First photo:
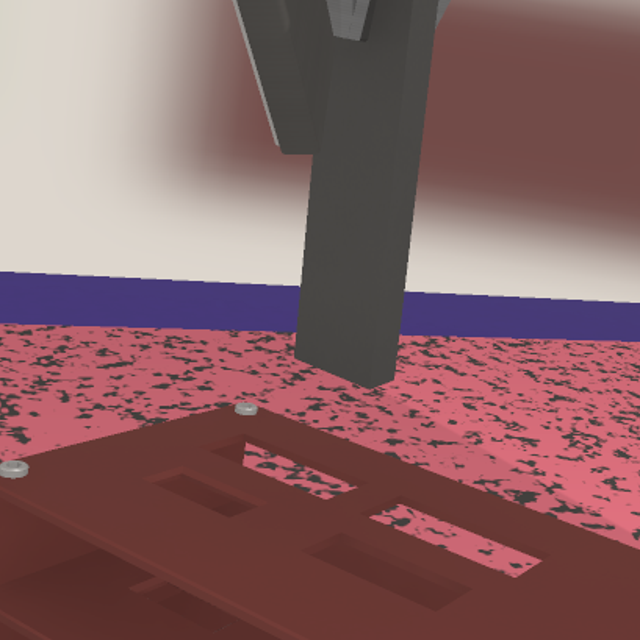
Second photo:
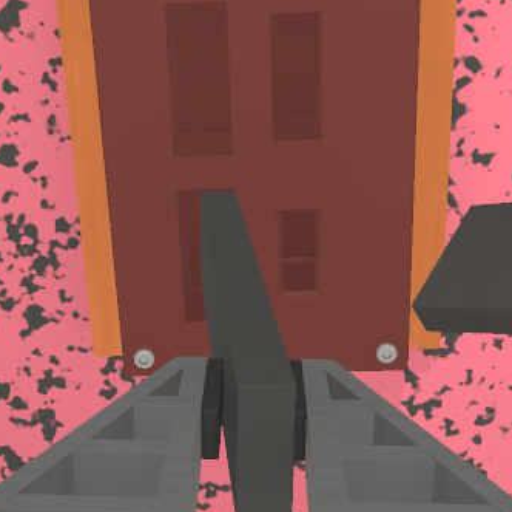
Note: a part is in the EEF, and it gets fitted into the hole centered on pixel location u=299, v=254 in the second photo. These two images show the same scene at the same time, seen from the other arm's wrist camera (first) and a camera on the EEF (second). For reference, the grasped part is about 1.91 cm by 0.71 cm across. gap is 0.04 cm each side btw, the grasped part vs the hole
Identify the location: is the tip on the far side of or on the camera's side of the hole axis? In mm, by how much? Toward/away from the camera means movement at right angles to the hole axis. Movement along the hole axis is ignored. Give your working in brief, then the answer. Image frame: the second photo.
The second photo: tip at (217, 236), hole at (299, 254)
The first photo: tip at (343, 369), hole at (204, 490)
Let g be the gap along the axis, d the offset away from the second photo's camera, and s the offset to the right in the second photo
s ≈ -17.9 mm
In the second photo it looks -5.4 mm out along the axis: 0.38 g + 0.92 d + 0.1 s = -5.4
In the first photo it looks 23.9 mm out along the axis: 0.92 g + 0.27 d - 0.28 s = 23.9
Solving: g = 24.7 mm, d = -14.1 mm
So: 14.1 mm to the camera's side
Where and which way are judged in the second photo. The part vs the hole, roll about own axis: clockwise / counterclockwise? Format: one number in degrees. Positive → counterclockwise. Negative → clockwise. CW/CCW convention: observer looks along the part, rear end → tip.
-3
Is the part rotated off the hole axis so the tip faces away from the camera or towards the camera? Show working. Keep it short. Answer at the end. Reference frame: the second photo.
If it were straight, the part would be seen about 21° from end-on
It's seen about 19° from end-on
Its rear end leans 21 - 19 = 2° towards the camera, so its tip points away from the camera
So: Away
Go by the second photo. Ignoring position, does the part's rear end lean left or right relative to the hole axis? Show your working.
Tip at (217, 236)
50 mm back along its center line: (239, 337)
If it were straight, that would be at (205, 350)
The difference has a component of 35.0 px right
At about 6.33 px/mm, that's 35.0 / 6.33 = 5.5 mm
Its rear end leans asin(5.5 / 50) = 6° that way, so its tip points left
So: Right
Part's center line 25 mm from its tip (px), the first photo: (356, 243)
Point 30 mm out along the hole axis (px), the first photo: (225, 334)
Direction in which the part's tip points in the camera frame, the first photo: [-0.13, 0.96, 0.23]
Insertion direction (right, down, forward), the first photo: [-0.16, 0.98, 0.12]
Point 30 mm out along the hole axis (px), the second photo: (304, 308)
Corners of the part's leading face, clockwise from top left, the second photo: (200, 192), (235, 191), (234, 279), (201, 280)
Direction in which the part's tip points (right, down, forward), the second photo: [-0.08, -0.34, 0.94]
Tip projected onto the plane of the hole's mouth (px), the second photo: (222, 198)
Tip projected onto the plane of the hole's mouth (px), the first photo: (325, 491)
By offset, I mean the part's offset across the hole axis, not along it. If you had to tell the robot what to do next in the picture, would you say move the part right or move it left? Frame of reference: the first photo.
I'd say move it left.
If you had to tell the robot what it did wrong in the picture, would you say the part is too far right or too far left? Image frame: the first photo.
I'd say it's too far right.
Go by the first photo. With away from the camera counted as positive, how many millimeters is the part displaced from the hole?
4.4 mm
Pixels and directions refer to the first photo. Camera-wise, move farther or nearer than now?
Nearer
